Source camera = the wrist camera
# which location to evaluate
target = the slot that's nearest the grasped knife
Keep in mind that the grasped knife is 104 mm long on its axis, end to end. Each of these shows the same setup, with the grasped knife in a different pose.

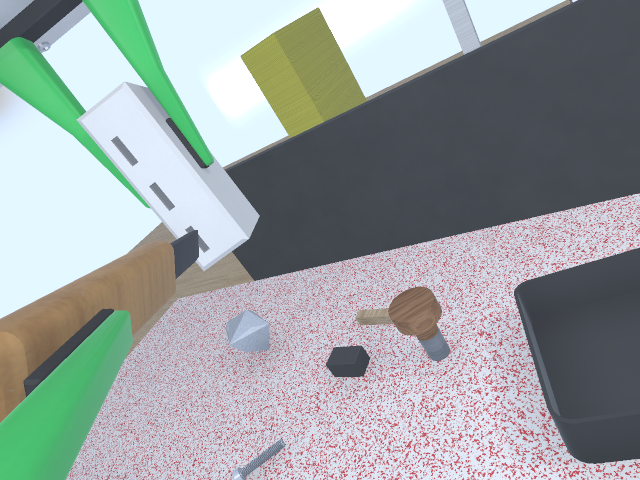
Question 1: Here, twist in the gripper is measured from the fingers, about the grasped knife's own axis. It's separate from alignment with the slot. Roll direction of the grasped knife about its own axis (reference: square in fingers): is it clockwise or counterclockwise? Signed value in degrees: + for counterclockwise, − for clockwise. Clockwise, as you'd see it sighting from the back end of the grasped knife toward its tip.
0.0
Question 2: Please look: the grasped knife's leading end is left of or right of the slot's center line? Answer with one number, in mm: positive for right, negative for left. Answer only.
1.9
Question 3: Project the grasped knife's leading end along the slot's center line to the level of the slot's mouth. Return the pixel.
(202, 237)

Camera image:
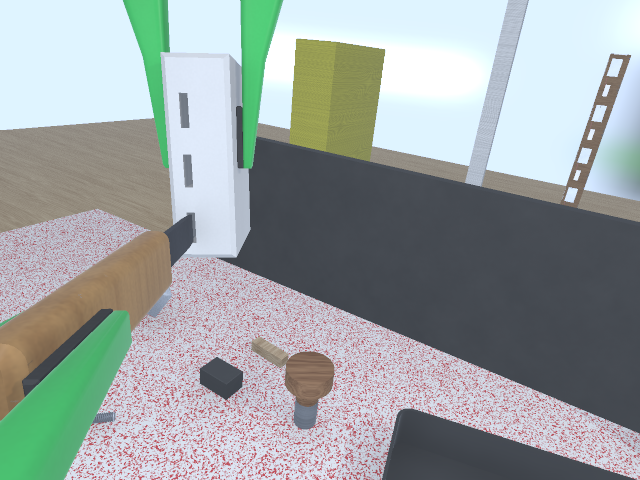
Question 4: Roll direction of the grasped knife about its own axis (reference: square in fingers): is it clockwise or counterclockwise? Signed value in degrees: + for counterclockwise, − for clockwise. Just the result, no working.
0.0
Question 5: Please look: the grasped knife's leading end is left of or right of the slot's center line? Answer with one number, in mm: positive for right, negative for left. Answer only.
0.0
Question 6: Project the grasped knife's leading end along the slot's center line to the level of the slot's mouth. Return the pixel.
(191, 227)

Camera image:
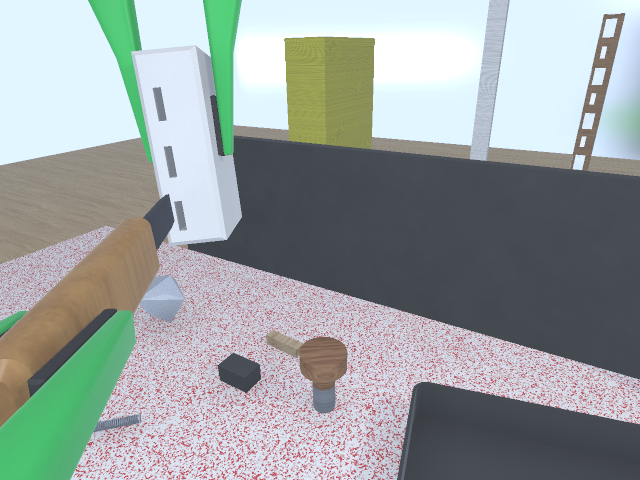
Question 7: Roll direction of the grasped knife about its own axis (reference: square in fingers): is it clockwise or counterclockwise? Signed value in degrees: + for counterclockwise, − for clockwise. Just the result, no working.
5.7
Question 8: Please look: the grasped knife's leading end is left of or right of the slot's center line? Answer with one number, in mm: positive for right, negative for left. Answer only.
-0.5
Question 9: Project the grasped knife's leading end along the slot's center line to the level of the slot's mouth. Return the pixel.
(178, 203)
